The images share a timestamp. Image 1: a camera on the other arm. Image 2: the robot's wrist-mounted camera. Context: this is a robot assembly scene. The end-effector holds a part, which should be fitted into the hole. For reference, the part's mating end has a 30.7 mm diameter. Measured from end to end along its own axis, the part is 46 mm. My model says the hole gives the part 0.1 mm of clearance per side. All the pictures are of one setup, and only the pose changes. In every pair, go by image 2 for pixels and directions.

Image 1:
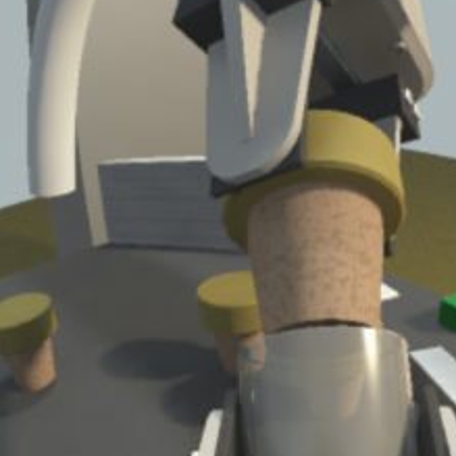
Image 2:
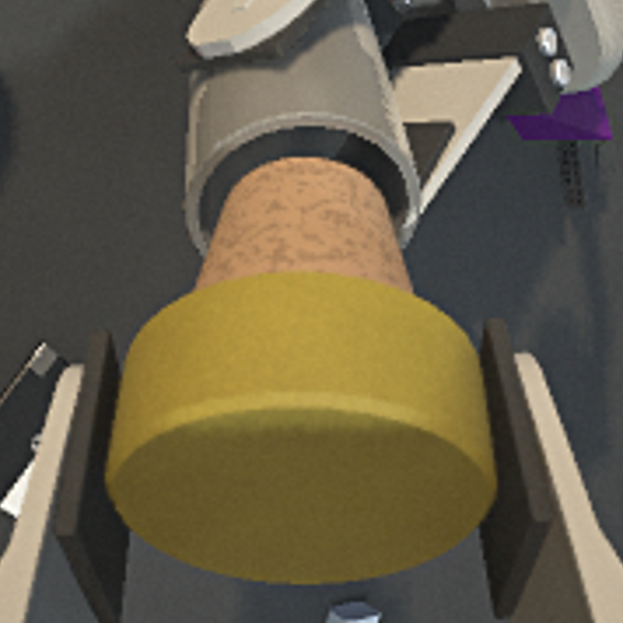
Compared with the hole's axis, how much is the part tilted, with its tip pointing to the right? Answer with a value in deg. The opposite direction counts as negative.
5

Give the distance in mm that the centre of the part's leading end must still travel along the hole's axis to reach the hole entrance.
1.9 mm

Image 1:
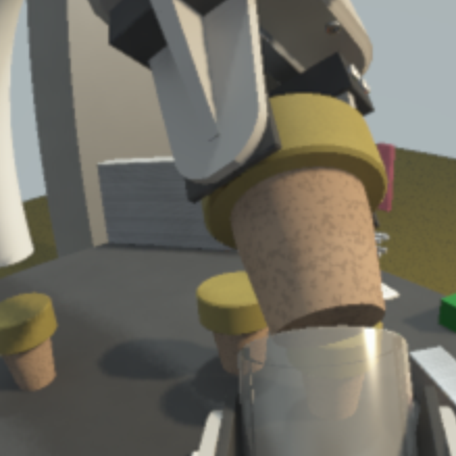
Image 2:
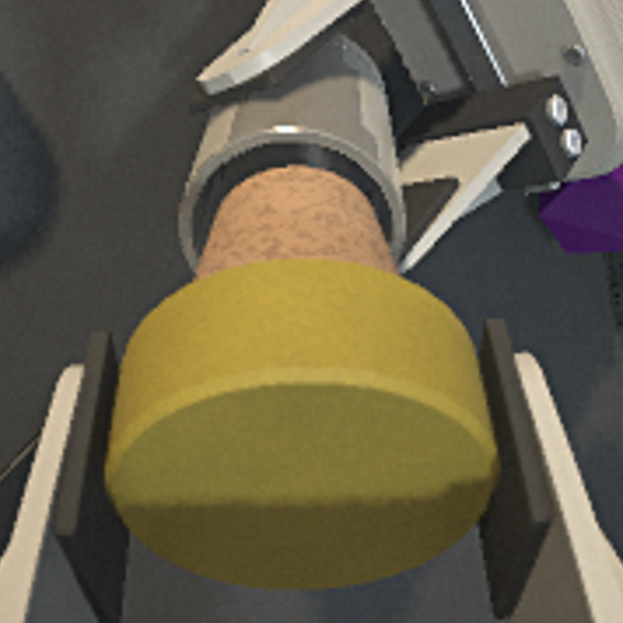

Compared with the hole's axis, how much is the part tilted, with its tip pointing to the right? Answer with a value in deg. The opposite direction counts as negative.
-4

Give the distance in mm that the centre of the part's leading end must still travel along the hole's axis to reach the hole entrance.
4.1 mm

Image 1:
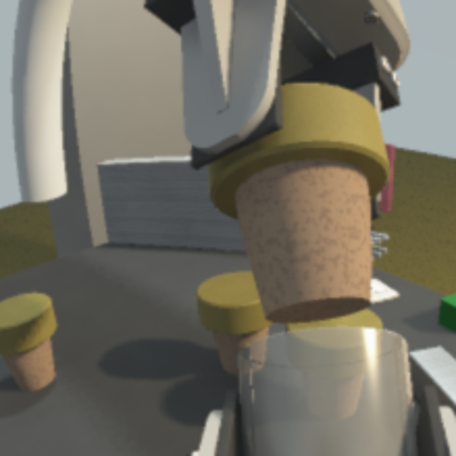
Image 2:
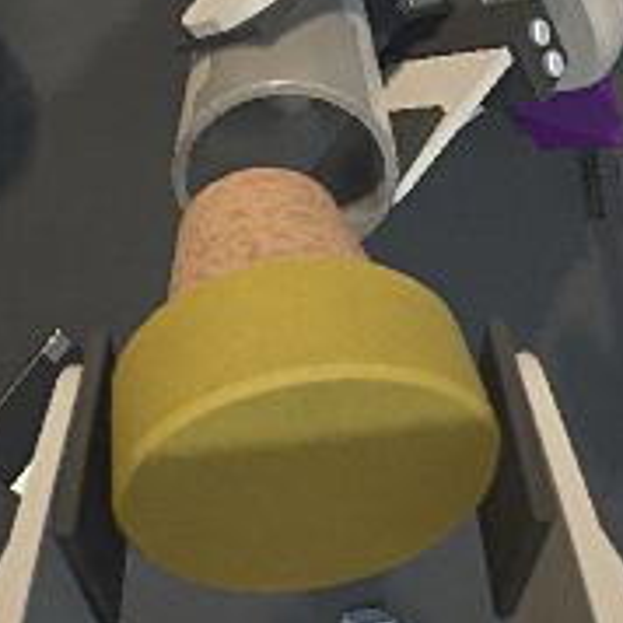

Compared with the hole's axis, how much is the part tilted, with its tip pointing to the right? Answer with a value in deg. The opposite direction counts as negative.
-8

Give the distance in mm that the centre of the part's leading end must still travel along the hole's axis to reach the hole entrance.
10.0 mm

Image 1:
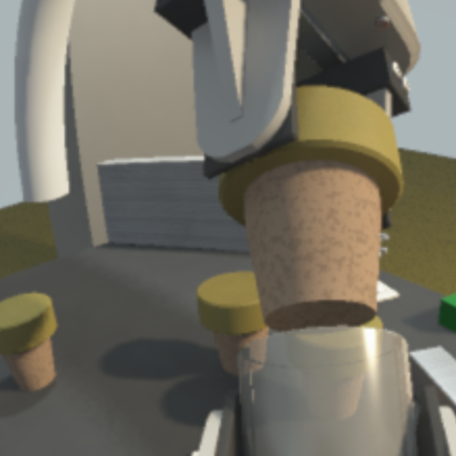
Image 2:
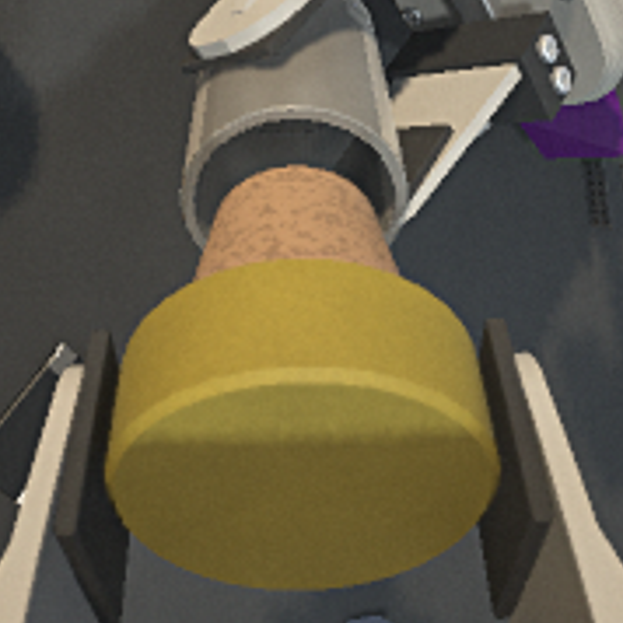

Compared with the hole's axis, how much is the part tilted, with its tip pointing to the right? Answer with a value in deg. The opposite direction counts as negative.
0

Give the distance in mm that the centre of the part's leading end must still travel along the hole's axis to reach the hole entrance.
6.8 mm

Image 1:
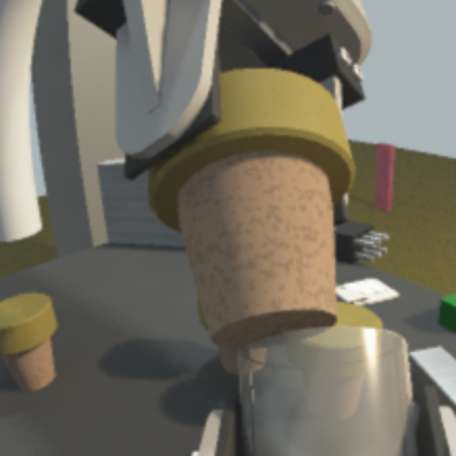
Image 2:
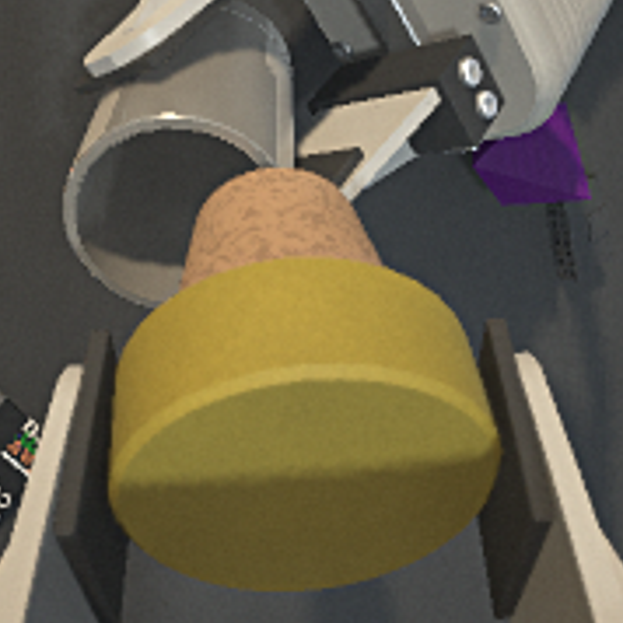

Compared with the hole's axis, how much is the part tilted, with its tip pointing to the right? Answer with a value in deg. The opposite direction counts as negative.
-5

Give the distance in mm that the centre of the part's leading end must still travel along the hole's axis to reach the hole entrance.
1.5 mm

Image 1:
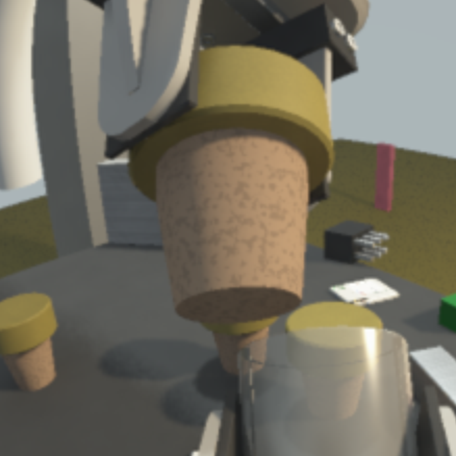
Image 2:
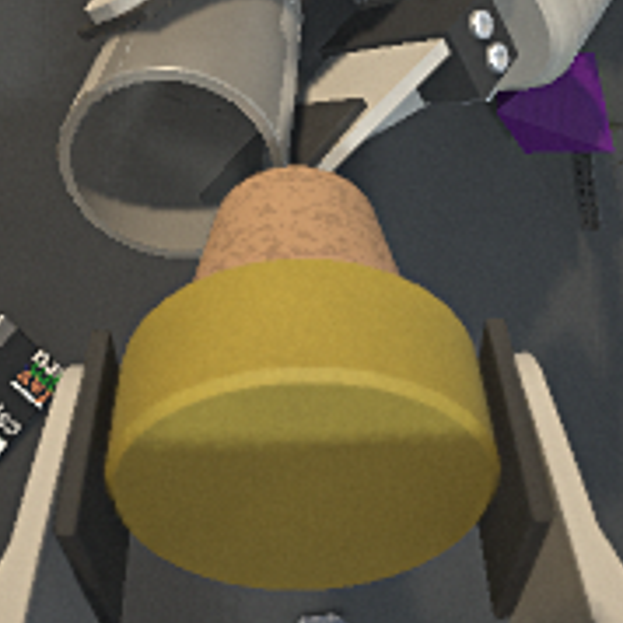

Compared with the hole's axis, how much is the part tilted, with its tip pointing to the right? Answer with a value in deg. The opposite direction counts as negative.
-4

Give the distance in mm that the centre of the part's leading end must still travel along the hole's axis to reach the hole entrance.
6.3 mm
